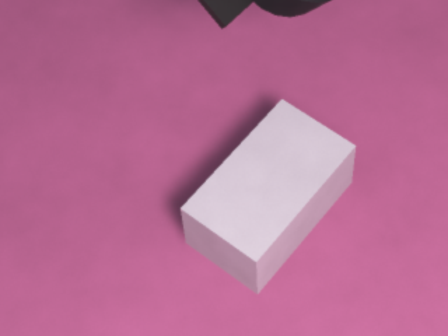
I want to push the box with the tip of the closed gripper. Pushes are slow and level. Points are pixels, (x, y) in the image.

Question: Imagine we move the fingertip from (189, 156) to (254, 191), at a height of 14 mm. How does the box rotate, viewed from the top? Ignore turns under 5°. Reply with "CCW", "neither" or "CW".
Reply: neither
